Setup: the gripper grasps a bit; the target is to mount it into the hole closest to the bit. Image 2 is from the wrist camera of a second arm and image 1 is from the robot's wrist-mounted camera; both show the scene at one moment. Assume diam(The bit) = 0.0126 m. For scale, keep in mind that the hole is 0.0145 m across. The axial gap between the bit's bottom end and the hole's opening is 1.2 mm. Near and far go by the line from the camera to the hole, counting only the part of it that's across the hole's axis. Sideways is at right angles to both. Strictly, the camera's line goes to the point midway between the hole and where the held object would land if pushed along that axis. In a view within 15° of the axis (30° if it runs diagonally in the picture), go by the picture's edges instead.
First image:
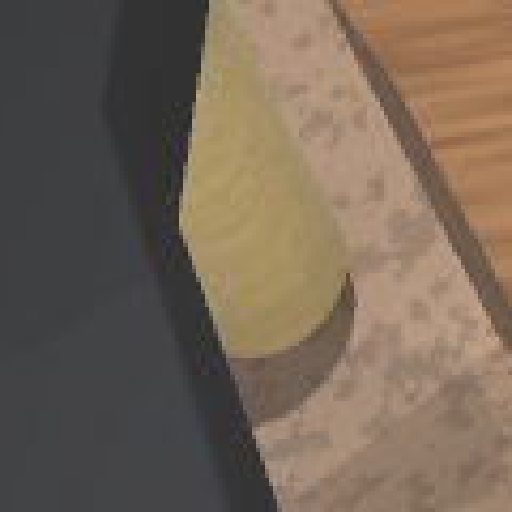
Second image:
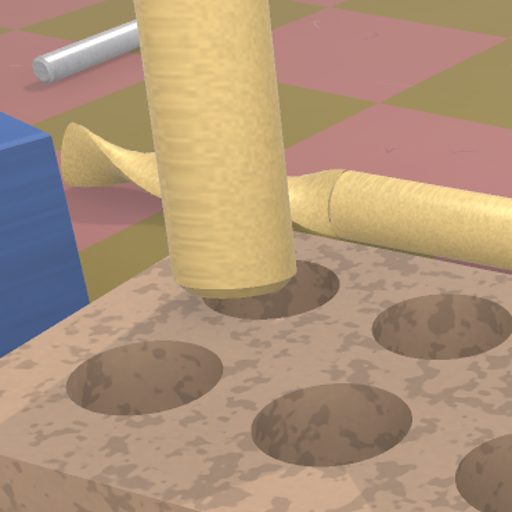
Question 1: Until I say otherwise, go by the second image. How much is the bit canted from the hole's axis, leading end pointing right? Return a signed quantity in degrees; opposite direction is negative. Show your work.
Leading end at (237, 286)
20 mm back along its center line: (212, 89)
If it were straight, that would be at (207, 98)
The difference has a component of 6.7 px right
At about 10.48 px/mm, that's 6.7 / 10.48 = 0.6 mm
Its back end leans asin(0.6 / 20) = 2° that way, so its leading end points left
Final answer: -2

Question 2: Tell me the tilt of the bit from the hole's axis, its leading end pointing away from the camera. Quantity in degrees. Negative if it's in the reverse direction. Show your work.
If it were straight, the bit would be seen about 65° from end-on
It's seen about 77° from end-on
Its back end leans 77 - 65 = 12° farther from the camera, so its leading end points closer to the camera
Final answer: -12

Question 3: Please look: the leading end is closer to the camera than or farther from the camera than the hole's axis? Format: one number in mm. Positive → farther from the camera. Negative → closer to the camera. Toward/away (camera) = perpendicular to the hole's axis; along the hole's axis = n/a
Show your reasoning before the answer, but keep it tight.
The second image: leading end at (237, 286), hole at (271, 288)
The first image: leading end at (271, 280), hole at (267, 333)
Let g be the gap along the axis, d the offset away from the second image's camera, and s the offset to the right in the second image
s ≈ -3.5 mm
In the second image it looks 0.5 mm out along the axis: 0.9 g + 0.43 d + 0.01 s = 0.5
In the first image it looks 2.8 mm out along the axis: 0.58 g - 0.74 d - 0.34 s = 2.8
Solving: g = 1.2 mm, d = -1.2 mm
Final answer: -1.2
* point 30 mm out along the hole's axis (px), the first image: (106, 152)
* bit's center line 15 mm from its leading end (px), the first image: (228, 209)
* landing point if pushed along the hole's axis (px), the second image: (238, 296)
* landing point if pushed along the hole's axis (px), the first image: (277, 287)

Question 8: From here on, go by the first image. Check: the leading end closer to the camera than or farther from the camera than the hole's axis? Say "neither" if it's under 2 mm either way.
farther

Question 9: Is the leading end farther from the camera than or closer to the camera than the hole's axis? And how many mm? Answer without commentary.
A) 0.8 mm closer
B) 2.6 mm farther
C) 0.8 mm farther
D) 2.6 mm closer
B

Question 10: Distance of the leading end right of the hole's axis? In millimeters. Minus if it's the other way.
+2.6

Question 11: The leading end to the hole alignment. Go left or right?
left
